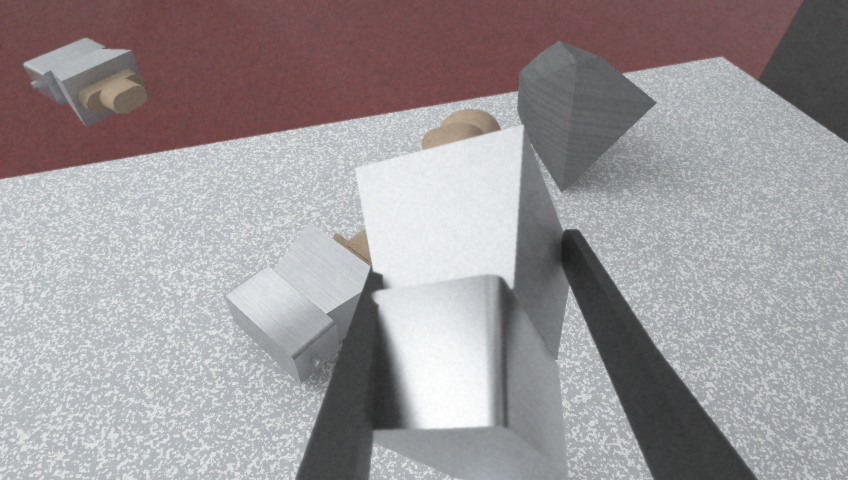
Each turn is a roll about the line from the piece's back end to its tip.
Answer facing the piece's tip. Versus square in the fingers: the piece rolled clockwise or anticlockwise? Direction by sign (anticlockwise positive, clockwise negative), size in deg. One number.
-24
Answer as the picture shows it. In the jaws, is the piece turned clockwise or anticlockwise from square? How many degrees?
24° anticlockwise
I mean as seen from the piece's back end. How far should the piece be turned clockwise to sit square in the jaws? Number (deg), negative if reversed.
24
